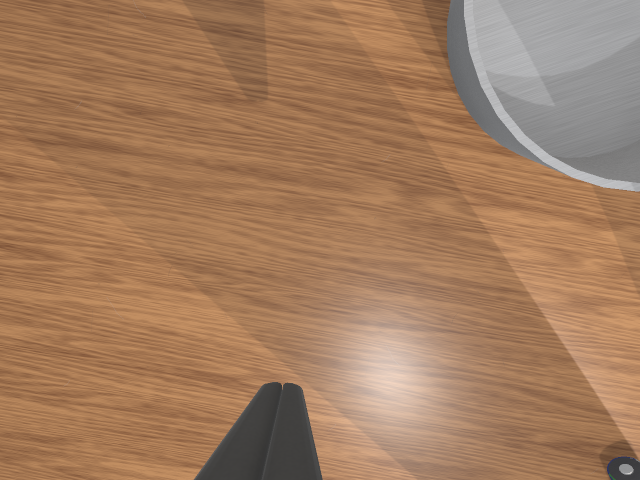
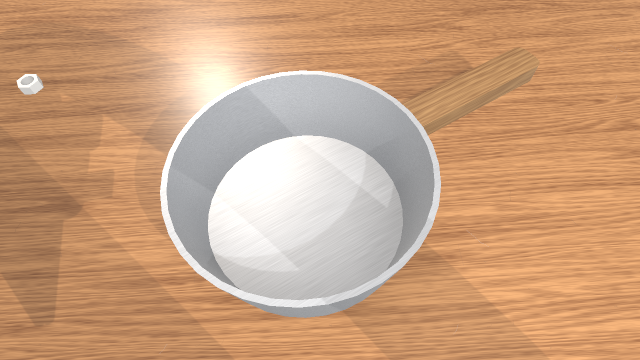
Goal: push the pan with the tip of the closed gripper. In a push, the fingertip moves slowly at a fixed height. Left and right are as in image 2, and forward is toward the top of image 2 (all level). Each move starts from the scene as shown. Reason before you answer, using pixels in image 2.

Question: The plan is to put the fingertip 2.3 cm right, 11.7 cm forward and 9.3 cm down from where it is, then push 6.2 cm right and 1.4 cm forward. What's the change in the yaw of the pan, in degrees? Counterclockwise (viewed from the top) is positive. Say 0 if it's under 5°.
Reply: Center of mass: (312, 195)
Path: (144, 238) to (256, 215)
Looking along the push, its line passes 1.8 cm right of the center of mass.
Pushing on the right turns it counterclockwise.
Answer: 8

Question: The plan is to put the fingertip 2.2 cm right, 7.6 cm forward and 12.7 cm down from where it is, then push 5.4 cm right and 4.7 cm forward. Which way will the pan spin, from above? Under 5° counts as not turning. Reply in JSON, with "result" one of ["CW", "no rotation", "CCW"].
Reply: Center of mass: (312, 195)
Path: (150, 327) to (250, 250)
Looking along the push, its line passes 0.1 cm left of the center of mass.
That leaves almost no lever to turn it.
Answer: {"result": "no rotation"}
